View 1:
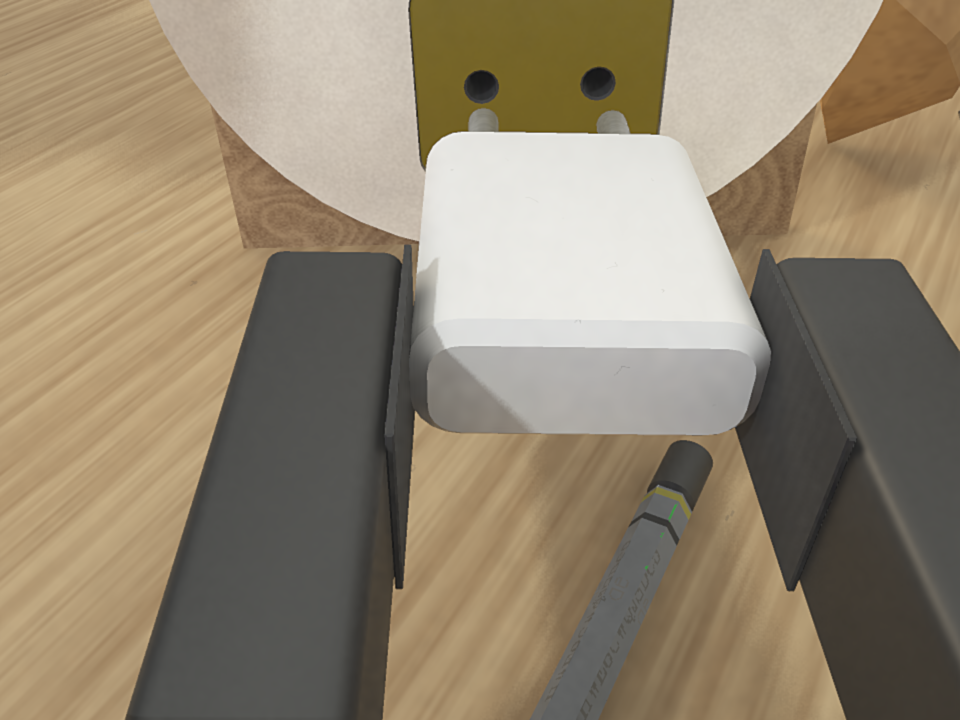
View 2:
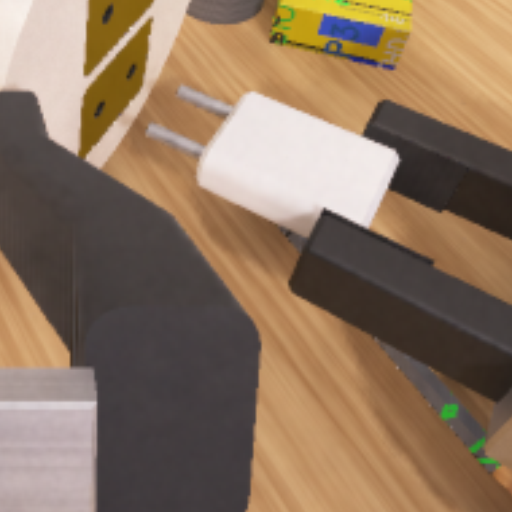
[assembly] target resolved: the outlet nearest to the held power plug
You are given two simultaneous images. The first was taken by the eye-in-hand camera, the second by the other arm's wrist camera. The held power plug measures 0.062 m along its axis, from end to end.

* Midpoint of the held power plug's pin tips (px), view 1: [547, 122]
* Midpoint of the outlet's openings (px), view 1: [539, 85]
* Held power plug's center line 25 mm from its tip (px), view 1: [560, 203]
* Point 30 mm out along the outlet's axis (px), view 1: [552, 174]
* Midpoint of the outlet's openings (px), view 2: [116, 89]
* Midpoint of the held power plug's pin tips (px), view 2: [163, 109]
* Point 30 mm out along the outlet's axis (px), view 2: [207, 133]
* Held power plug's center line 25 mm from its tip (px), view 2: [243, 145]
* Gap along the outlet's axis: 15.9 mm
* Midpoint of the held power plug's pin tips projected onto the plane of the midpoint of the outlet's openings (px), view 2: [116, 87]
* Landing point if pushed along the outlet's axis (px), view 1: [540, 78]

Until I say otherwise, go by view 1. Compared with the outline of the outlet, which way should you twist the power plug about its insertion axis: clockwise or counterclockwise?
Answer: Twist it counterclockwise.

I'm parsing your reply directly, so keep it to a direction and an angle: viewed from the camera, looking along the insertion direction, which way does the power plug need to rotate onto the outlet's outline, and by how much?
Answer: counterclockwise 3°

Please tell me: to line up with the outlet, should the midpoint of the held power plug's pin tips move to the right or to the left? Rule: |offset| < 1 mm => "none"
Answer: none

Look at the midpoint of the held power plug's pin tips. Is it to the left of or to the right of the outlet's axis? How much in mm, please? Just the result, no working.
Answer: 0.3 mm right

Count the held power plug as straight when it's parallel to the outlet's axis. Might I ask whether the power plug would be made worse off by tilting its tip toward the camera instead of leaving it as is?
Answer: No

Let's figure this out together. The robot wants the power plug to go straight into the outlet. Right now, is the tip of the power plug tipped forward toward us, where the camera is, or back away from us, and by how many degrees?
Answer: Back away from us, 2 degrees.

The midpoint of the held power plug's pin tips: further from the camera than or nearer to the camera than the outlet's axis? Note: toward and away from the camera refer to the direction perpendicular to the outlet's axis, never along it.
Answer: Nearer

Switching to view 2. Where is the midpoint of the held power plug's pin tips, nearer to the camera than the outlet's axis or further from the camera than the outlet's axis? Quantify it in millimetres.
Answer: 0.7 mm nearer

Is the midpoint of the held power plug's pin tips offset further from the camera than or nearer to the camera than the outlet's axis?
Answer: Nearer
